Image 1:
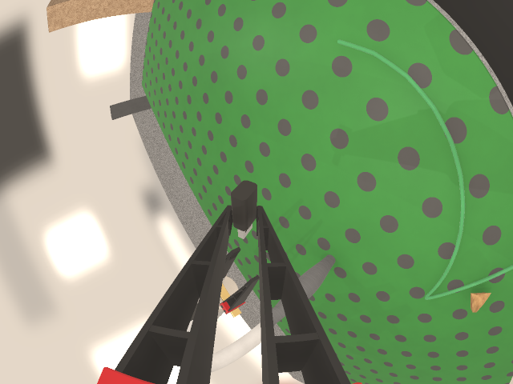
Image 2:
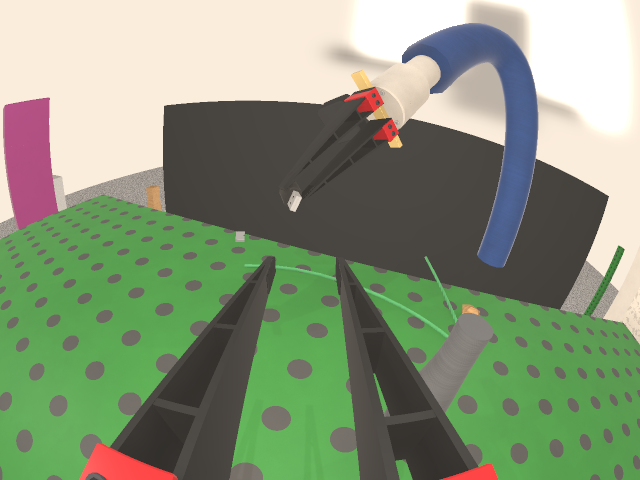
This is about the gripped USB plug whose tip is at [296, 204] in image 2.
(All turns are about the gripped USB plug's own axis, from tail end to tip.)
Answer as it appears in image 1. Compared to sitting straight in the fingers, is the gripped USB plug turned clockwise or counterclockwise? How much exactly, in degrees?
Clockwise, 29°
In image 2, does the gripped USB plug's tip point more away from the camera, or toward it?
Toward
